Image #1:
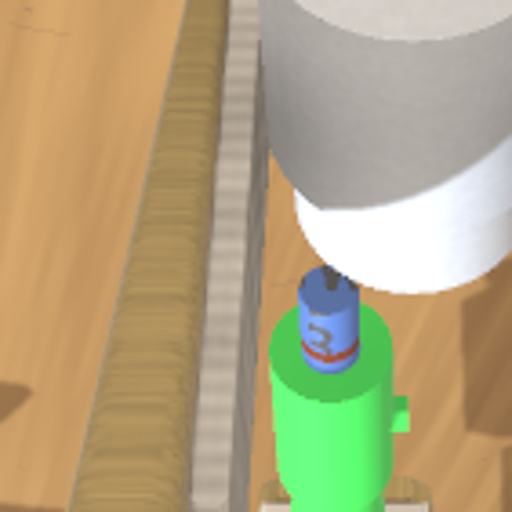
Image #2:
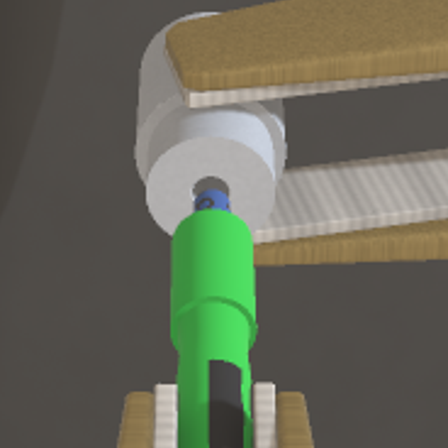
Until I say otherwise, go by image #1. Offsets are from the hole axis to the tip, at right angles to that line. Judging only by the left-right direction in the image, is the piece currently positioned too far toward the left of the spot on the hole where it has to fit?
Yes
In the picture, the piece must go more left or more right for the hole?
More right
